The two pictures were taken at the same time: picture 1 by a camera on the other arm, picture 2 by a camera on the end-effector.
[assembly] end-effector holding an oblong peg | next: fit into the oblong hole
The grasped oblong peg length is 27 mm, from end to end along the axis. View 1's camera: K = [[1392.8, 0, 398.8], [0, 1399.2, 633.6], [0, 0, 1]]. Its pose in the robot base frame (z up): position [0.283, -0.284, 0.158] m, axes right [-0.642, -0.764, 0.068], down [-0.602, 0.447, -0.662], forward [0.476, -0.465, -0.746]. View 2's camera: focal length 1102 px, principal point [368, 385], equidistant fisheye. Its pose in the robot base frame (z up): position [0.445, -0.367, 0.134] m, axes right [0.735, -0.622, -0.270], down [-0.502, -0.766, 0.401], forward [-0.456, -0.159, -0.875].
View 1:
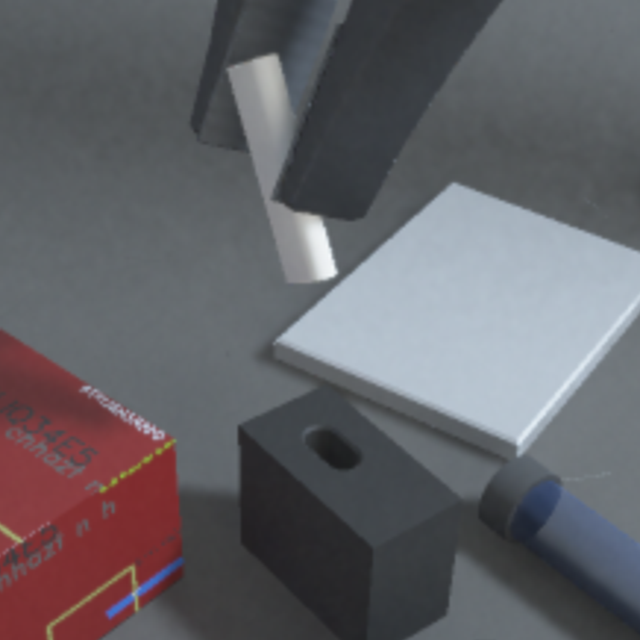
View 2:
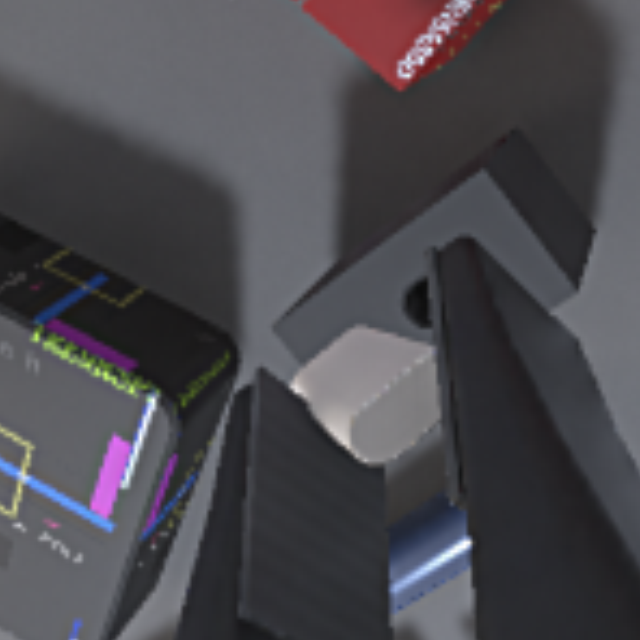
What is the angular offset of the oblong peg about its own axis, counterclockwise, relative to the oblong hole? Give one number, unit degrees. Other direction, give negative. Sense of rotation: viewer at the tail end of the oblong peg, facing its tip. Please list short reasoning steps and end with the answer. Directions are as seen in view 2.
Across its tip, its midline runs from [297, 400] to [377, 335]
Matched to the oblong hole, that would run from [298, 401] to [377, 334]
So it's rolled about 1° clockwise
Answer: -1
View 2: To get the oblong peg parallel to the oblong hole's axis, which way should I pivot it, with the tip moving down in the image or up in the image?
Up
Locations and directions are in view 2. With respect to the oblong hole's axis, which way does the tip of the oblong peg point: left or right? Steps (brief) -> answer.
Tip at [337, 367]
20 mm back along its center line: [387, 395]
If it were straight, that would be at [250, 482]
The difference has a component of 125.5 px right
At about 14.49 px/mm, that's 125.5 / 14.49 = 8.7 mm
Its tail end leans asin(8.7 / 20) = 26° that way, so its tip points left
Answer: Left
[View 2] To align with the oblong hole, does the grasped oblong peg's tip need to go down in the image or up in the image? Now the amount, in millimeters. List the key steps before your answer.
Tip at [337, 367], oblong hole at [444, 291]
Gap along the axis ≈ 30.2 mm
Pushed straight in, it lands at [420, 259]
Its miss has a component of 30.3 px up in the image
Scale that way ≈ 8.78 px/mm
Offset = 30.3 / 8.78 = 3.5 mm
Answer: Down, 3.5 mm
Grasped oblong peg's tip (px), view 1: [311, 279]
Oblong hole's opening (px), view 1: [332, 447]
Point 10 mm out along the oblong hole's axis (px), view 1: [334, 392]
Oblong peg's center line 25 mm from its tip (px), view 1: [255, 74]
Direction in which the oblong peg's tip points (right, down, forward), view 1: [0.25, 0.90, 0.36]
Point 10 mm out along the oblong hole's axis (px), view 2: [423, 324]
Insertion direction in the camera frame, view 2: [0.27, -0.40, 0.88]
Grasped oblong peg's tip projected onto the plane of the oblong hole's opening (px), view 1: [307, 458]
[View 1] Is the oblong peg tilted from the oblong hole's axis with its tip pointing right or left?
Right
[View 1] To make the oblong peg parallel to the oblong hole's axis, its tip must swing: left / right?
Left
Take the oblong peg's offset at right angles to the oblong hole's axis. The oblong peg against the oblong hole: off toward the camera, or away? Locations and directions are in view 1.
toward the camera
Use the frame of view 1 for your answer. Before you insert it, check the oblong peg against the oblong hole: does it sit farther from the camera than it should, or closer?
Closer
